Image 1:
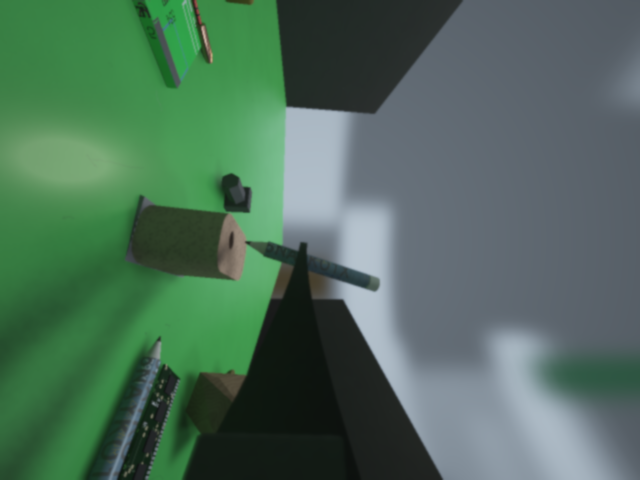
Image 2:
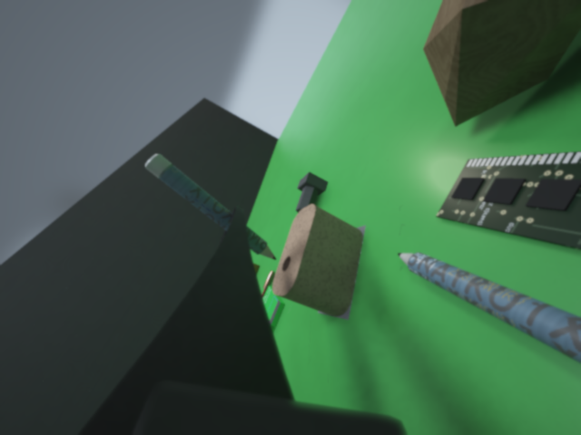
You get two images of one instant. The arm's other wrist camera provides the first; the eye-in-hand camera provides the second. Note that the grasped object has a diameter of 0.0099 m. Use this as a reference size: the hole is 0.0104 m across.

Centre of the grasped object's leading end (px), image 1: [244, 241]
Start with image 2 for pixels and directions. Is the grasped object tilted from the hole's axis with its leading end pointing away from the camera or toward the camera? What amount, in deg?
Away, 7°
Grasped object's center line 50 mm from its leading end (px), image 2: [214, 210]
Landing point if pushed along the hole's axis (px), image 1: [231, 240]
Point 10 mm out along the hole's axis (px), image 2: [272, 258]
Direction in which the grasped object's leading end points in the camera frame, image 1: [-0.92, -0.32, -0.20]
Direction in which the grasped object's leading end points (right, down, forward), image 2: [0.68, 0.63, 0.37]
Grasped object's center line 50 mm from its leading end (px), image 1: [322, 267]
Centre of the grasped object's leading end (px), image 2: [275, 259]
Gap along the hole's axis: 8 mm
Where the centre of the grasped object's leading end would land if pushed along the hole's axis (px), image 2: [286, 263]
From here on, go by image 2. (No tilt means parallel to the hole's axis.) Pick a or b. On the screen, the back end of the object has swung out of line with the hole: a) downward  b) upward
b
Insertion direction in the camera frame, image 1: [-0.99, -0.10, -0.06]
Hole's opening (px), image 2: [286, 263]
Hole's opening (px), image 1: [231, 240]
